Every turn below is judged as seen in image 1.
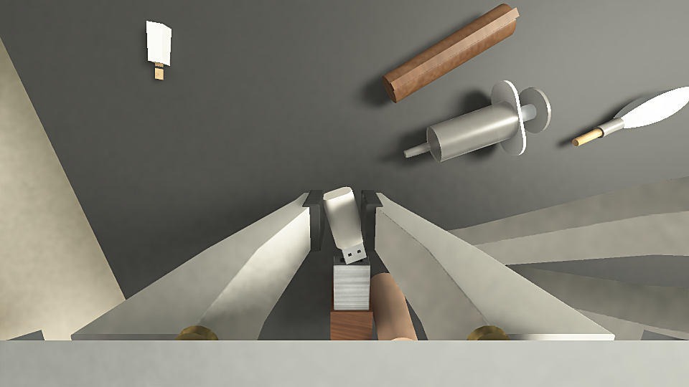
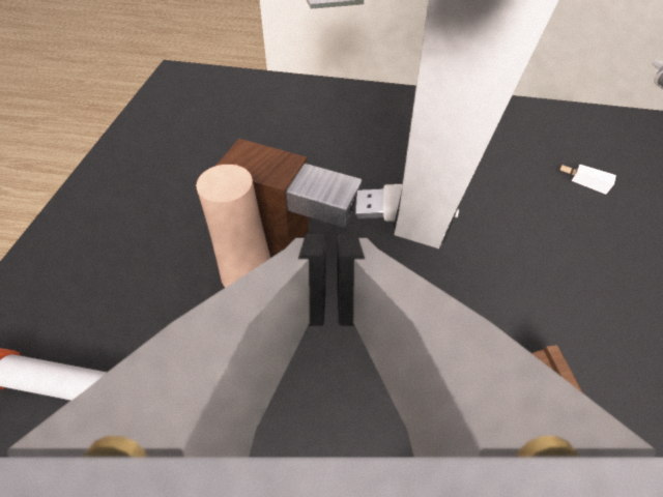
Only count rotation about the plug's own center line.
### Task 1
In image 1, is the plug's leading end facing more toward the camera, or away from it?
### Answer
Away
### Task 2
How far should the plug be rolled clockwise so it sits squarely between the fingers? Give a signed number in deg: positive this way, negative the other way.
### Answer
14
